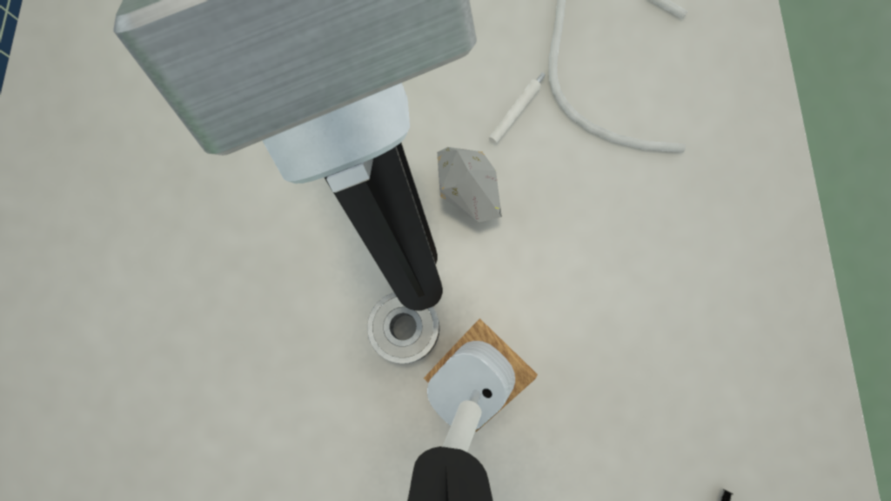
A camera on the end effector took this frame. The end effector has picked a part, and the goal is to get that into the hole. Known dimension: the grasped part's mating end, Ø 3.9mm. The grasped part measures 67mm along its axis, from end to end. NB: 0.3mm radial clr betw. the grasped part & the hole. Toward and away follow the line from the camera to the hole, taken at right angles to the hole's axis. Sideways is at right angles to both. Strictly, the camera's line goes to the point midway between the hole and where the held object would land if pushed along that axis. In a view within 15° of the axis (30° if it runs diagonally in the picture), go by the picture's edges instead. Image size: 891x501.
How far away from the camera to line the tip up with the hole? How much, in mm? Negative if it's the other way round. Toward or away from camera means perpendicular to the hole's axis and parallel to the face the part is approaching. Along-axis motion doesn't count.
3.8
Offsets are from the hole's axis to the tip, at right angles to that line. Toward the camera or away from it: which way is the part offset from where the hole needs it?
Toward
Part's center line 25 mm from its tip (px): x=458, y=440
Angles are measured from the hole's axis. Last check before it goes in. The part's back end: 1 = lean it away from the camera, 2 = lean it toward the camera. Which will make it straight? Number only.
2
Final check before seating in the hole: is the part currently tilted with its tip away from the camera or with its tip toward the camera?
It is tilted with its tip 3° toward the camera.
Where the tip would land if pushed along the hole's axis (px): x=485, y=381
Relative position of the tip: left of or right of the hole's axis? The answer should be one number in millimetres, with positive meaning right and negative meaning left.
-3.2
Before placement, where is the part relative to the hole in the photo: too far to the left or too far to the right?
It's too far to the left.
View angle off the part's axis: 40 deg
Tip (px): x=476, y=393
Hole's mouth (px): x=487, y=393
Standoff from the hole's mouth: 9.8 mm
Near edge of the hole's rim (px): x=489, y=389
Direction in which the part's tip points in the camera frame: [0.30, -0.34, 0.89]
